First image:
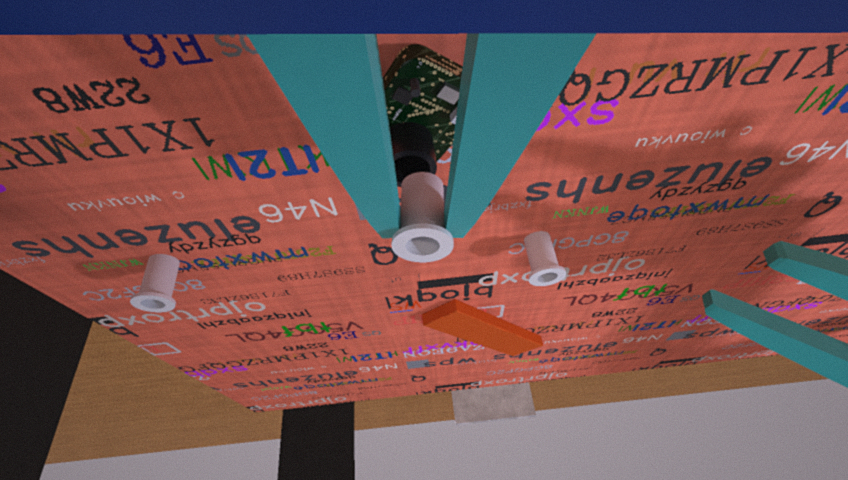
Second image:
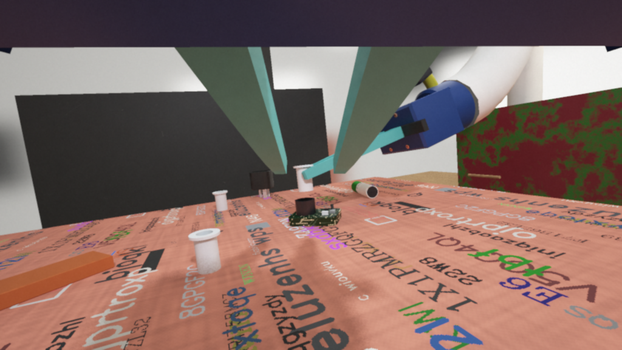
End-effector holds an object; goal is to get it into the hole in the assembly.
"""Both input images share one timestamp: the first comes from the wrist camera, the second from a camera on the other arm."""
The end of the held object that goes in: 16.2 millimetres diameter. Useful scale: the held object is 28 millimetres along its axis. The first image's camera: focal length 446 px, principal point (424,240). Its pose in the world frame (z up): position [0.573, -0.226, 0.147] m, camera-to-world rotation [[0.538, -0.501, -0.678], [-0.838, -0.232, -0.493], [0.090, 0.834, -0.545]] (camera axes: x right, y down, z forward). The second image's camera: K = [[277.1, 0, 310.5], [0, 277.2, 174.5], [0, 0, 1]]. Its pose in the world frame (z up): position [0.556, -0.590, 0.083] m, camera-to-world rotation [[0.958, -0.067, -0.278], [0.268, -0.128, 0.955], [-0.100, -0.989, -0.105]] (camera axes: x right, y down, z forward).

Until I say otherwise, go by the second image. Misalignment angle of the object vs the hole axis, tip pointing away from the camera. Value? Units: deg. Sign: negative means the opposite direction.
-5
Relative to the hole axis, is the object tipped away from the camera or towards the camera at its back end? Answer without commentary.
away
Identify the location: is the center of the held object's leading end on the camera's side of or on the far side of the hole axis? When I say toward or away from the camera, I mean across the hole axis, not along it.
camera's side
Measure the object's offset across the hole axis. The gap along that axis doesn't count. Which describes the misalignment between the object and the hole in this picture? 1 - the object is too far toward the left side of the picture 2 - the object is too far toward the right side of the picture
2
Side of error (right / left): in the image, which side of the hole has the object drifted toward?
Right
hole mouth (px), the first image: (409,170)
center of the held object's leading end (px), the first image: (422,186)
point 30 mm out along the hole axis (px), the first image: (415,231)
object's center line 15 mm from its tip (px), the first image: (422,217)
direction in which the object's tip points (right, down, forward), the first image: [-0.01, -0.83, 0.56]
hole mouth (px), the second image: (304,199)
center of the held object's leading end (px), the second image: (305,190)
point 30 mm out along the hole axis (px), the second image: (302,172)
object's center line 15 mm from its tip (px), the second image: (304,177)
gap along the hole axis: 10.0 mm
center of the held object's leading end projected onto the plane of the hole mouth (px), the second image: (306,199)
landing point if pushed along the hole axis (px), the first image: (420,167)
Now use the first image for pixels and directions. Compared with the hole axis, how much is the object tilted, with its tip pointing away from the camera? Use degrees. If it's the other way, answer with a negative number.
1
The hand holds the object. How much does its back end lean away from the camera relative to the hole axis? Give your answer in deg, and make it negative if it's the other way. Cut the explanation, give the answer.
-1
